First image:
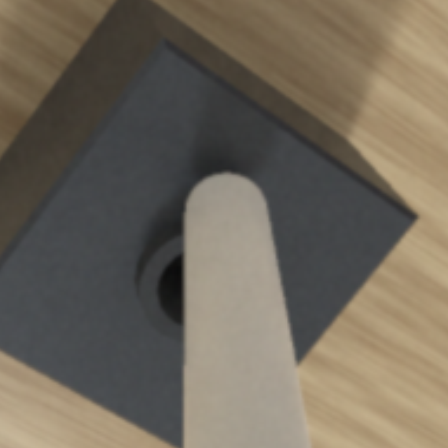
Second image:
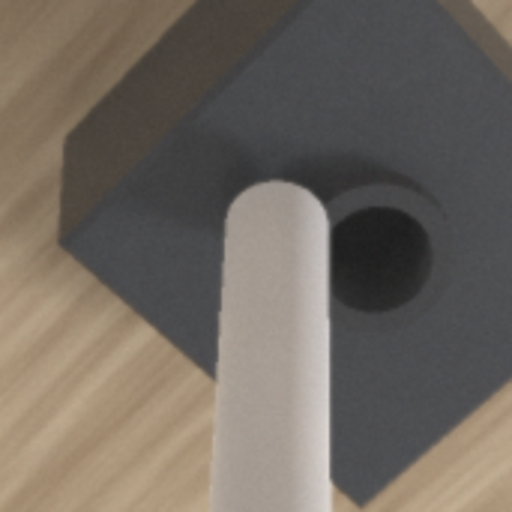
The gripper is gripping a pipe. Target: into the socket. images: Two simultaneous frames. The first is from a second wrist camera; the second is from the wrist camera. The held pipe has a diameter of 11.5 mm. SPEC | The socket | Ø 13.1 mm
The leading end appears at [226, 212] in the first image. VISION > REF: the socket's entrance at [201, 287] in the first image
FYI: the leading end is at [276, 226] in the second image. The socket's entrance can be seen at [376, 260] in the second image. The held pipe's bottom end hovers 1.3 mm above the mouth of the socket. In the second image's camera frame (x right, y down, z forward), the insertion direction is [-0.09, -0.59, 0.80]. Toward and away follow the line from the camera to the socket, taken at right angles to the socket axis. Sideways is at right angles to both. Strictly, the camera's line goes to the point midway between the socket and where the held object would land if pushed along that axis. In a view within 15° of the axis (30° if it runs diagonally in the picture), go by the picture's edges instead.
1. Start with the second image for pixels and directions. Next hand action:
Swing the pipe's back end 7 degrees to the right and 9 degrees nearer to the camera, pivoting on its leading end. Move the pipe 10.2 mm to the right and 7.5 mm further from the camera. Then slide it straight in.

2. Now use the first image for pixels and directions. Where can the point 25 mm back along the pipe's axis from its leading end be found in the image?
[232, 283]

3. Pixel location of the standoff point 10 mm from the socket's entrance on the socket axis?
[215, 320]

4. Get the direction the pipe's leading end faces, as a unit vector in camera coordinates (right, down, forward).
[0.00, -0.29, 0.96]

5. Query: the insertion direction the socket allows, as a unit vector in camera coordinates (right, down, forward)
[-0.19, -0.34, 0.92]

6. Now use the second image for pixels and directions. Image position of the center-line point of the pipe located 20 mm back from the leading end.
[274, 331]

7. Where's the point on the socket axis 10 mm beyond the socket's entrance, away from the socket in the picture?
[387, 297]

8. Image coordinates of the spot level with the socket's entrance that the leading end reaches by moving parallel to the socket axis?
[276, 222]

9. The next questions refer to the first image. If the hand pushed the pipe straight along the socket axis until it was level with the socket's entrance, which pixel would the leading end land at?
[224, 208]

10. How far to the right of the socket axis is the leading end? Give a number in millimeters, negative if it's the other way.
7.9

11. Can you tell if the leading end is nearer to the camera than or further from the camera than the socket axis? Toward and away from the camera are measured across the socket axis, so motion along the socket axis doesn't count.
nearer

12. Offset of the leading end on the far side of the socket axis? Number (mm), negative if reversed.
-9.9

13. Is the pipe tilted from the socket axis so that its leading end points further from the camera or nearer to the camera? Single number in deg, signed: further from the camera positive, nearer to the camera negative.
7

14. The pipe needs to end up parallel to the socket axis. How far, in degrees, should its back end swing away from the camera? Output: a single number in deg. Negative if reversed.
7
